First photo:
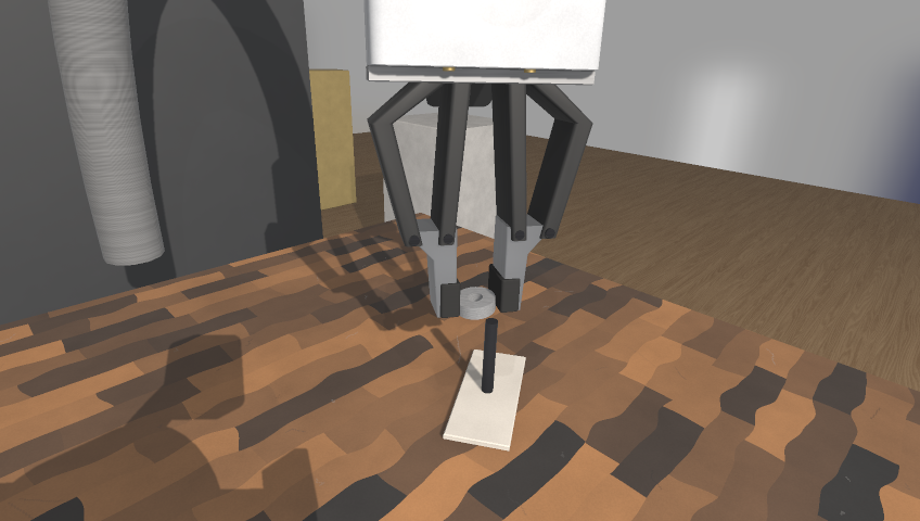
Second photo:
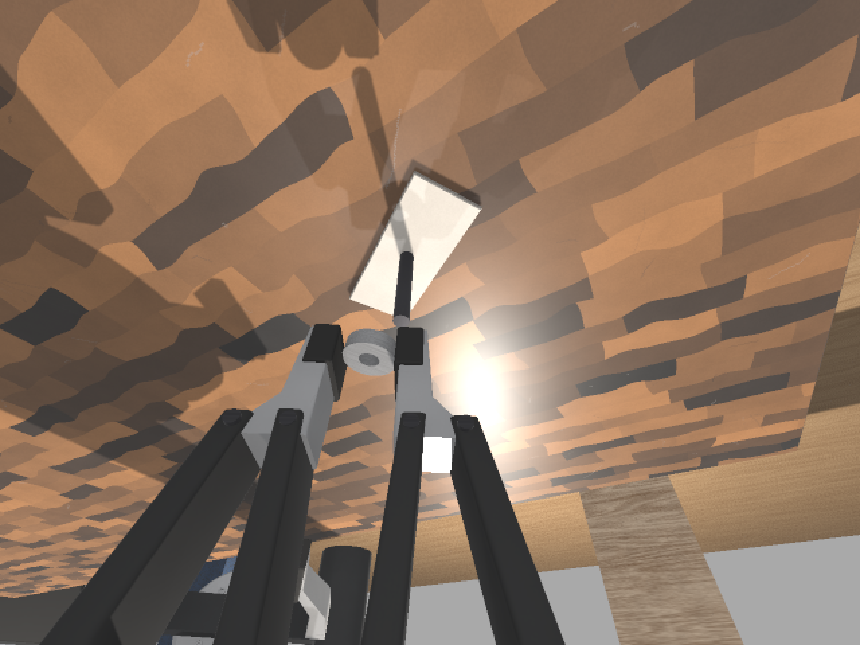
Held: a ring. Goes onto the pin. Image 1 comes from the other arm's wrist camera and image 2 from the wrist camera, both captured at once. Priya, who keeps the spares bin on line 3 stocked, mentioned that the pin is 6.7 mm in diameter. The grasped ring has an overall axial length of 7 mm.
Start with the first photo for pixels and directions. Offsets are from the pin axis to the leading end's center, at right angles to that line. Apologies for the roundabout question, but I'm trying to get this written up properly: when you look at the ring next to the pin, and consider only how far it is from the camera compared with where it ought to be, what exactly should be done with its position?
Move it farther from the camera

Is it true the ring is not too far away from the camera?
Yes

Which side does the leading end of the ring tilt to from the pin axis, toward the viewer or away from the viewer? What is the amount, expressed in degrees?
4° away

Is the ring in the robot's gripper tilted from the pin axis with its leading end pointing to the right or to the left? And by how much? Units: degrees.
5° right

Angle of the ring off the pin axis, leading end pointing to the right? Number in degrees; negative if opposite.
+5

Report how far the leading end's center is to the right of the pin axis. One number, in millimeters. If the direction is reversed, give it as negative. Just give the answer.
-9
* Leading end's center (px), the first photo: [475, 308]
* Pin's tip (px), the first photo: [491, 321]
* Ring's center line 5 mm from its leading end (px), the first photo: [475, 300]
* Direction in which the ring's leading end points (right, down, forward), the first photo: [0.06, 0.89, 0.46]
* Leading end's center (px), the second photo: [373, 345]
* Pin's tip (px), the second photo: [401, 321]
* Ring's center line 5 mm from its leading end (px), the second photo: [370, 356]
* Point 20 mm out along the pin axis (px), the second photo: [397, 360]
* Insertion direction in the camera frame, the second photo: [0.00, -0.70, 0.71]
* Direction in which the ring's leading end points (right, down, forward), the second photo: [0.11, -0.73, 0.68]
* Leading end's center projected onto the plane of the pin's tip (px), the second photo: [376, 326]
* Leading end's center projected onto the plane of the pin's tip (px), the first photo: [474, 326]
